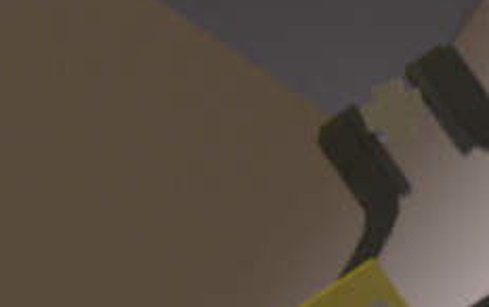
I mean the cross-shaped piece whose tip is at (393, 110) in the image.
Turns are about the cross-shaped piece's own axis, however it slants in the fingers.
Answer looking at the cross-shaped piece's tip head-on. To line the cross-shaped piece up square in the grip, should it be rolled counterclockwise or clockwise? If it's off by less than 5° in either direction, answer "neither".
counterclockwise
